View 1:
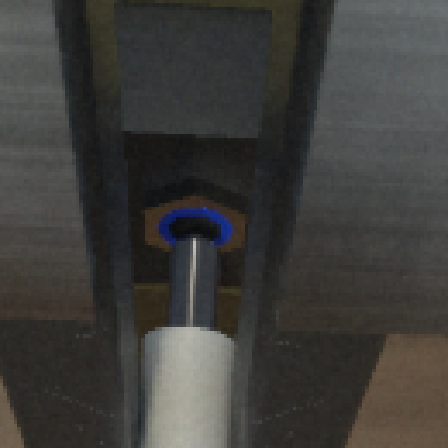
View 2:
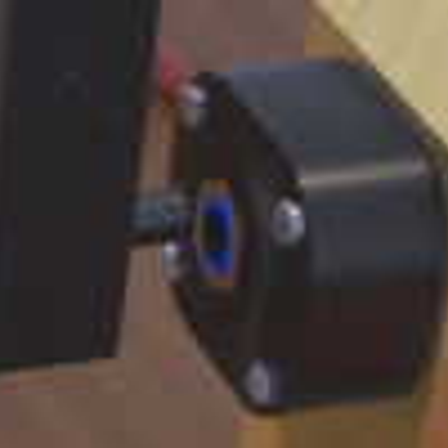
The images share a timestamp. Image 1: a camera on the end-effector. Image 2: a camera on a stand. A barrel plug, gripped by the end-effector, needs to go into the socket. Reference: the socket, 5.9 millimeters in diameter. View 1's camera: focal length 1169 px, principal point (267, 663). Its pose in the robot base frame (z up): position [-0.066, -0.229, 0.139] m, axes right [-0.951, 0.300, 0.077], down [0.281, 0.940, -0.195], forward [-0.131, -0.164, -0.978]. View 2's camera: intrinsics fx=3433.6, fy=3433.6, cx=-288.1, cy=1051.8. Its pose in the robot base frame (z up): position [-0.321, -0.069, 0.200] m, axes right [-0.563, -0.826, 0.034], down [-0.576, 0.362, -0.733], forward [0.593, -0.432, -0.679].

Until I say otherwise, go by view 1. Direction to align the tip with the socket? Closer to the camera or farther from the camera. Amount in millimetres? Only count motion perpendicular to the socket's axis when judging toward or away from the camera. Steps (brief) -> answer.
View 1: tip at (196, 243), socket at (194, 229)
View 2: tip at (187, 209), socket at (217, 235)
Let g be the gap along the axis, d the offset away from view 1's camera, and s the offset to the right in view 1
s ≈ 0.2 mm
In view 1 it looks 1.5 mm out along the axis: 0.85 g + 0.52 d = 1.5
In view 2 it looks -2.9 mm across the axis (down is positive): 0.85 d + 0.52 s = -2.9
Solving: g = 3.9 mm, d = -3.5 mm
Answer: 3.5 mm farther
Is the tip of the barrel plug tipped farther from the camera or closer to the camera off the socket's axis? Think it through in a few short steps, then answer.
Tip at (196, 243)
20 mm back along its center line: (184, 426)
If it were straight, that would be at (192, 418)
The difference has a component of 9.5 px farther from the camera
At about 3.78 px/mm, that's 9.5 / 3.78 = 2.5 mm
Its back end leans asin(2.5 / 20) = 7° that way, so its tip points closer to the camera
Answer: Closer
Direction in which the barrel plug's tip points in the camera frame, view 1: [0.05, -1.00, 0.07]
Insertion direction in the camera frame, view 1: [0.01, -0.98, 0.20]
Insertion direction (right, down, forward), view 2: [0.96, -0.17, 0.23]
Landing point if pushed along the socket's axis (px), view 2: (222, 205)
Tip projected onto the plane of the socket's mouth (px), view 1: (196, 211)
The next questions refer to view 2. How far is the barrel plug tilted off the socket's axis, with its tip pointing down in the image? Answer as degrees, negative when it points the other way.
-5
